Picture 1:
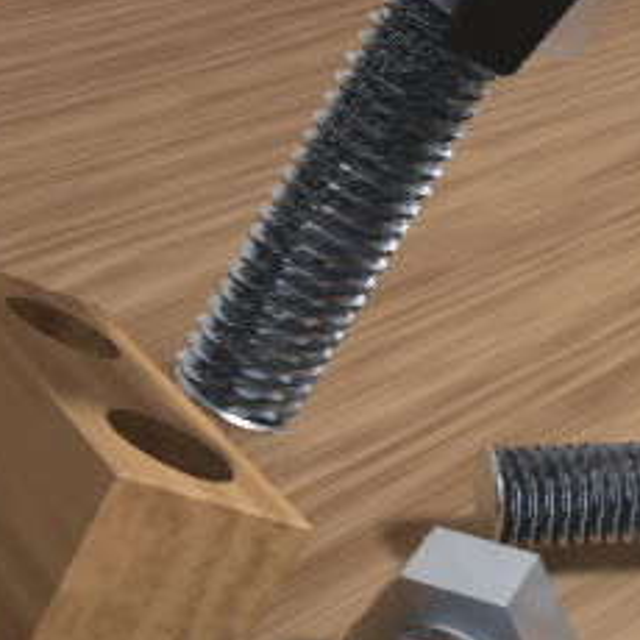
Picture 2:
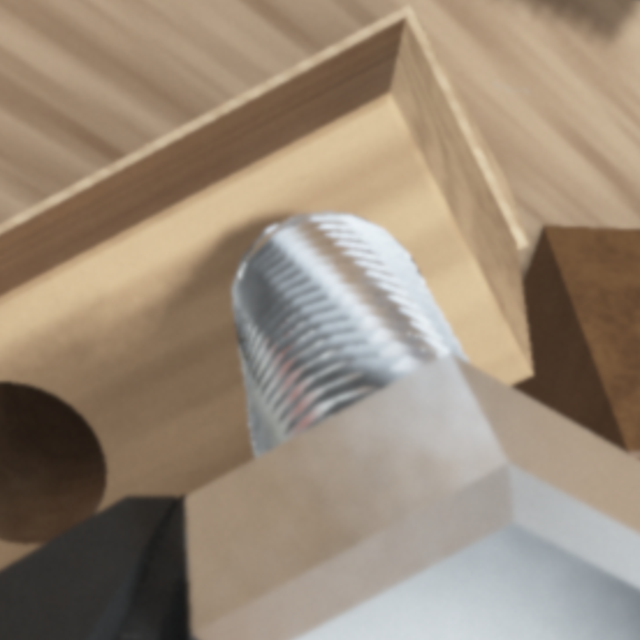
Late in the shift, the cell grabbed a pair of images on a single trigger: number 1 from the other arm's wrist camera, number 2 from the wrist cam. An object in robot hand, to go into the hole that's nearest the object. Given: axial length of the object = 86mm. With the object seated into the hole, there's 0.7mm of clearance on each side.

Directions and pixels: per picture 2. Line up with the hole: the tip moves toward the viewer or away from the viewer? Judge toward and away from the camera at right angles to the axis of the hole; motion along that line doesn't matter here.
Away
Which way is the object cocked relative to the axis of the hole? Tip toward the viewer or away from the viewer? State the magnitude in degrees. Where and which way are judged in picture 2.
Away, 3 degrees
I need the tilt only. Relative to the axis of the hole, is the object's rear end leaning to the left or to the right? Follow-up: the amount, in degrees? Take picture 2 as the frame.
Right, 10 degrees
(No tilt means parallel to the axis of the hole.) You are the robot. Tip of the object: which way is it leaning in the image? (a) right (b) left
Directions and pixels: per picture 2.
b
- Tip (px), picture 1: (229, 397)
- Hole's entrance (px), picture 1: (170, 445)
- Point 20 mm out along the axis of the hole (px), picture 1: (231, 327)
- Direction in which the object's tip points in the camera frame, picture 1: [-0.48, 0.82, 0.33]
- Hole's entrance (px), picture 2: (333, 309)
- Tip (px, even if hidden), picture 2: (326, 300)
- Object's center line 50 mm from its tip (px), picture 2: (394, 500)
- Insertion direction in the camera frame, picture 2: [0.00, -0.48, 0.88]
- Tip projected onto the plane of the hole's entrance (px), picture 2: (333, 270)
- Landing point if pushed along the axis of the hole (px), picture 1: (197, 458)
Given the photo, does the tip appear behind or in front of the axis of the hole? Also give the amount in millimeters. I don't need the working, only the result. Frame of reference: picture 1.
Behind, 0.5 mm
